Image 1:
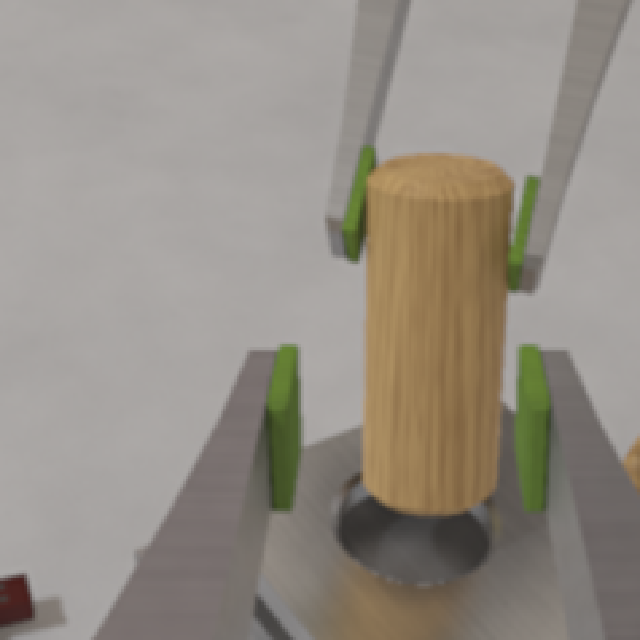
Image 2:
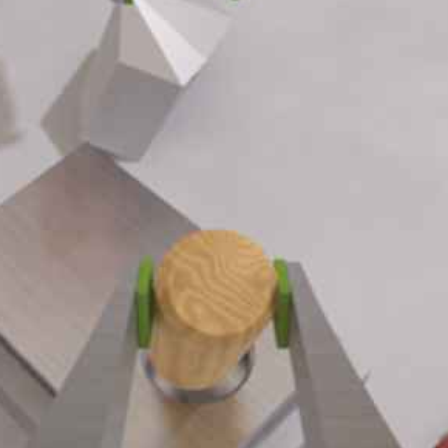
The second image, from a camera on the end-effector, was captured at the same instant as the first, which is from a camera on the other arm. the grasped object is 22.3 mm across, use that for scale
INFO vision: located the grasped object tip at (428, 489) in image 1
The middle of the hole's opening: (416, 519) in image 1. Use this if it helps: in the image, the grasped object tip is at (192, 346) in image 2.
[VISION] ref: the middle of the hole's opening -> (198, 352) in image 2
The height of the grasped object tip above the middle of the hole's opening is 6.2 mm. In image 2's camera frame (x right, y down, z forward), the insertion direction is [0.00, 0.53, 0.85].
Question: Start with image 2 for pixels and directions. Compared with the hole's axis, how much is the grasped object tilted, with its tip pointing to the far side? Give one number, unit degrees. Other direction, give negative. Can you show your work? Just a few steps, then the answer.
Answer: Tip at (192, 346)
50 mm back along its center line: (216, 291)
If it were straight, that would be at (185, 223)
The difference has a component of 61.9 px to the near side
At about 4.43 px/mm, that's 61.9 / 4.43 = 14.0 mm
Its top leans asin(14.0 / 50) = 16° that way, so its tip points to the far side
Answer: +16

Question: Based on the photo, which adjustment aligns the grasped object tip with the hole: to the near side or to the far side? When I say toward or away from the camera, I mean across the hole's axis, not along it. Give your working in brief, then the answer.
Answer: Image 2: tip at (192, 346), hole at (198, 352)
Image 1: tip at (428, 489), hole at (416, 519)
Let g be the gap along the axis, d the offset away from image 2's camera, and s the offset to the right in image 2
s ≈ -1.4 mm
In image 2 it looks 1.6 mm out along the axis: 0.46 g + 0.89 d + 0.01 s = 1.6
In image 1 it looks 5.2 mm out along the axis: 0.71 g - 0.71 d + 0.03 s = 5.2
Solving: g = 6.1 mm, d = -1.3 mm
Answer: Far side
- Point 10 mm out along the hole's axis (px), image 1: (422, 476)
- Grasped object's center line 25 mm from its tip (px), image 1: (434, 349)
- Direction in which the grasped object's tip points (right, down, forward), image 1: [-0.03, 0.92, 0.40]
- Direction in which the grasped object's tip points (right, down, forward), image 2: [-0.12, 0.27, 0.96]
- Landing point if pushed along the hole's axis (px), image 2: (192, 357)
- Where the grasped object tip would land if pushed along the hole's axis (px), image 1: (425, 515)
